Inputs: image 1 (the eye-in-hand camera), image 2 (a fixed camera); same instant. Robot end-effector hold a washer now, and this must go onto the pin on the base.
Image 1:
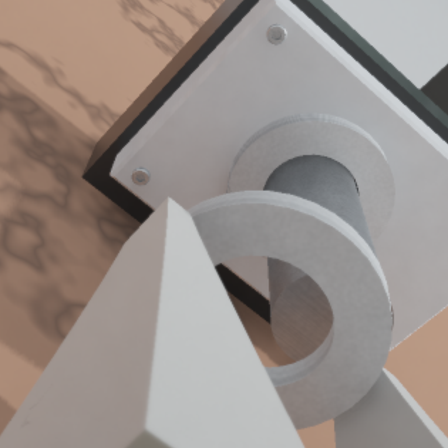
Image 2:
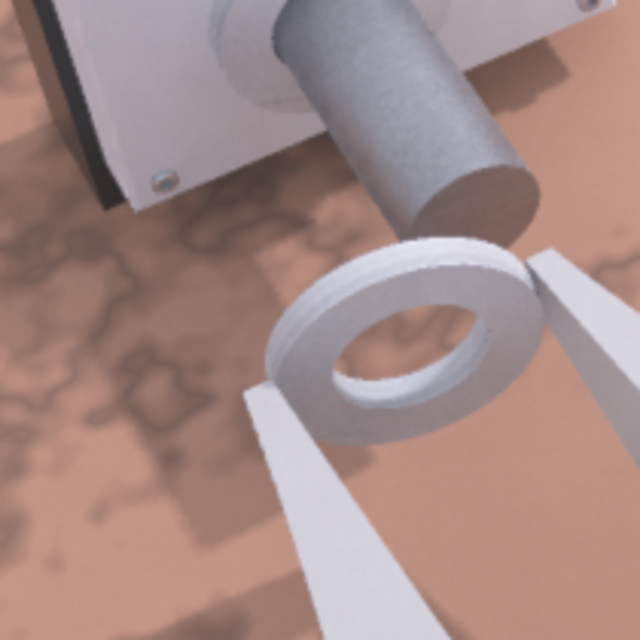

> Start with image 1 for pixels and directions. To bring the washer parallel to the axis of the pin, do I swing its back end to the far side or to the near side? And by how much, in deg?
6° to the far side
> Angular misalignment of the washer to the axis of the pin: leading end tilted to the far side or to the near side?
far side
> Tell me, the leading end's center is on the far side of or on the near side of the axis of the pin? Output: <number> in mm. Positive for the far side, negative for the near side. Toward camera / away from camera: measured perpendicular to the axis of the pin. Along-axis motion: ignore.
-13.3
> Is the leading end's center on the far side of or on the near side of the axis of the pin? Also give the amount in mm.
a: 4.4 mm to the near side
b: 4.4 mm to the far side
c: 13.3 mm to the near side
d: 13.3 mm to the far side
c
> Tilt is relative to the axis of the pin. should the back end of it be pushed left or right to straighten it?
right
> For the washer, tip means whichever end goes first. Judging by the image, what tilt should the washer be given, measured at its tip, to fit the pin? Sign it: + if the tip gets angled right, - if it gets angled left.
-6°
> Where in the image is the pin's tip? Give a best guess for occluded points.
[331, 321]
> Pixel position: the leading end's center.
[262, 305]
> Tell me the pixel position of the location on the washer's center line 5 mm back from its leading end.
[258, 322]
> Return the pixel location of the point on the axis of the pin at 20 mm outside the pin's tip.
[346, 403]
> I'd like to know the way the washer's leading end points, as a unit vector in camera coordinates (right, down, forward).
[0.19, -0.31, 0.93]
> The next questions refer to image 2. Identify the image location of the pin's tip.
[474, 220]
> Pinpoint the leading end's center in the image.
[401, 329]
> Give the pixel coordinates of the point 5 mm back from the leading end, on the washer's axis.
[411, 356]
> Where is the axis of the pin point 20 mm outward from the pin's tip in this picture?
[537, 314]
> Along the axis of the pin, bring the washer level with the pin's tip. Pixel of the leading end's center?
[363, 268]
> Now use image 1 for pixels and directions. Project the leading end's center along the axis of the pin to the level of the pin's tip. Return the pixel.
[260, 262]
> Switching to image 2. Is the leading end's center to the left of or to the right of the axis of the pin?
left
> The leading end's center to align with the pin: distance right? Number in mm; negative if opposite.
16.7
